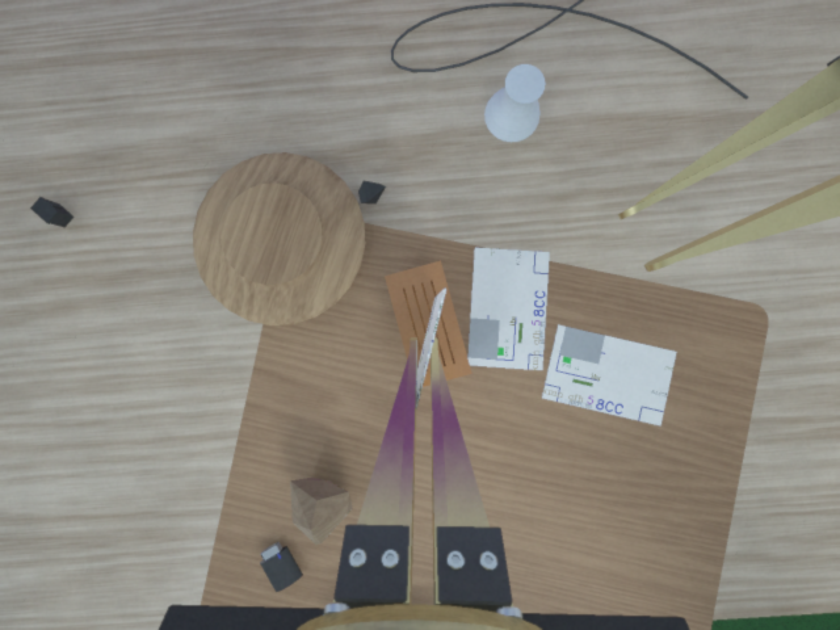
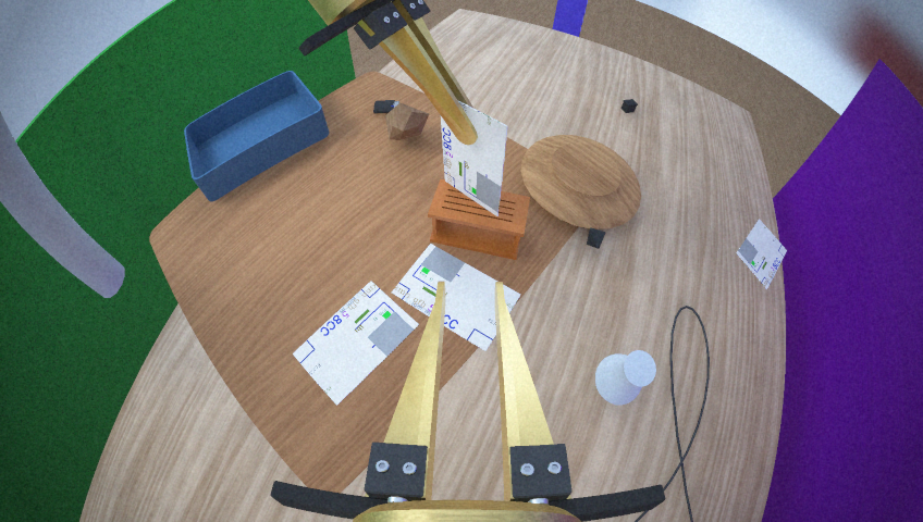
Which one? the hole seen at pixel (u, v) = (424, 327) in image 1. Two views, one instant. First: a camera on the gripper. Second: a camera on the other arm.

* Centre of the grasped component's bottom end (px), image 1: (425, 339)
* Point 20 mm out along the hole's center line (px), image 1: (424, 327)
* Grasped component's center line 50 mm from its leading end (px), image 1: (427, 346)
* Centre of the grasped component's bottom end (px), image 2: (470, 197)
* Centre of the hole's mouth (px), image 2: (479, 202)
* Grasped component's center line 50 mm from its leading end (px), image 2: (471, 150)
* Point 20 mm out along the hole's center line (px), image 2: (481, 185)
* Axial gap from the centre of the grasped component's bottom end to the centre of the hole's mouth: 1.1 mm
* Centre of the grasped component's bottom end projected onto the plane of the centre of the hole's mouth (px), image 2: (470, 198)
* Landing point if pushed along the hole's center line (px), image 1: (425, 339)
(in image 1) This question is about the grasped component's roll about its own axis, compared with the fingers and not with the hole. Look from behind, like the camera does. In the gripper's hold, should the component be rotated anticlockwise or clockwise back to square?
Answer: It should be rotated anticlockwise by 14 degrees.
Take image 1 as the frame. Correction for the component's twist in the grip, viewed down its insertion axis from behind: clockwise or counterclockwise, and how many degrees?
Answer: Counterclockwise 14°
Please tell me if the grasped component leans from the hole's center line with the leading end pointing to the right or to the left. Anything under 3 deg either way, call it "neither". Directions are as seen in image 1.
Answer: neither
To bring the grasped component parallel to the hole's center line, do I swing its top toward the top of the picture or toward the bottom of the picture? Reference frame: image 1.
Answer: Up
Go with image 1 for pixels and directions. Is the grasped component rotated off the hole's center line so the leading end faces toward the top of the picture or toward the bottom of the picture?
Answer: Up
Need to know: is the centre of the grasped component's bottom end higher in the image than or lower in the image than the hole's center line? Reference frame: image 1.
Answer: Lower
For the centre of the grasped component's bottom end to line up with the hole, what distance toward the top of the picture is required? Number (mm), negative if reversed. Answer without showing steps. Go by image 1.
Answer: 7.8
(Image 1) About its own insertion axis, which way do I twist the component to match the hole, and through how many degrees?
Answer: Counterclockwise, through 29 degrees.
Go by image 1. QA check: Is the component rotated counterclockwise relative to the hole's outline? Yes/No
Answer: No
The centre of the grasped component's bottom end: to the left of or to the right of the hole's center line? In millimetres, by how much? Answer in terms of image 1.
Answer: Right, 0.8 mm
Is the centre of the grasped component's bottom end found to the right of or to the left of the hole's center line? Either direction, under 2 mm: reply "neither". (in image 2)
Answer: Left
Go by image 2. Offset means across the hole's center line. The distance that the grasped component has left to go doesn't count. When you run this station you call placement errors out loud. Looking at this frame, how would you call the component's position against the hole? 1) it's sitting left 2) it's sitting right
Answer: 1
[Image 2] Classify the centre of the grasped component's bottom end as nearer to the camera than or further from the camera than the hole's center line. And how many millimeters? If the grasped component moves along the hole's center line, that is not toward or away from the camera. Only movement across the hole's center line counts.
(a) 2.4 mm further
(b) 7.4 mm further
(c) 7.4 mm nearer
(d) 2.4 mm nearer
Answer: a
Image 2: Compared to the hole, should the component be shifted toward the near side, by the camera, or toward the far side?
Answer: Toward the near side, 2.4 mm.
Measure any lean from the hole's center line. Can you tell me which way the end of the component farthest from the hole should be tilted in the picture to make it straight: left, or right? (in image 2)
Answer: Right
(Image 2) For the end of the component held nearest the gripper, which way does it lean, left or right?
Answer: left
